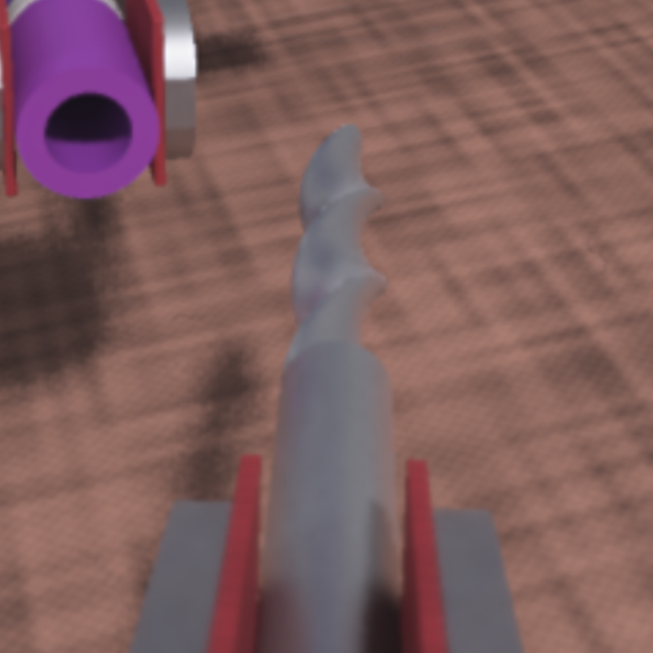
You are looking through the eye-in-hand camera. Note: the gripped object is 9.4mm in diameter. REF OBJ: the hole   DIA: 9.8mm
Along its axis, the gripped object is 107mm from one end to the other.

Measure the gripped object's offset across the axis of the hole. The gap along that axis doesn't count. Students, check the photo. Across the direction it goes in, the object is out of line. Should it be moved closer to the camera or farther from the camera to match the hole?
Closer

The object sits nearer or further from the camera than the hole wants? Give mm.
Further, 15.2 mm.

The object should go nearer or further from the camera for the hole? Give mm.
Nearer, 15.2 mm.

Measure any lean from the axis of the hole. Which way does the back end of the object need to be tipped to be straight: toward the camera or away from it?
The back end needs to be tipped away from the camera.

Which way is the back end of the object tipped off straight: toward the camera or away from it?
The back end is tipped toward the camera.

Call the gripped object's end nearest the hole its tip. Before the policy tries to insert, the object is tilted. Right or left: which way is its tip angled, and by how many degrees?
Right, 11 degrees

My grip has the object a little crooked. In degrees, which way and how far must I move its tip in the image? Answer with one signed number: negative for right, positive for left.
11°

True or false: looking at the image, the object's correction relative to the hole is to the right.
False

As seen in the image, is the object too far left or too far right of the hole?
Too far right
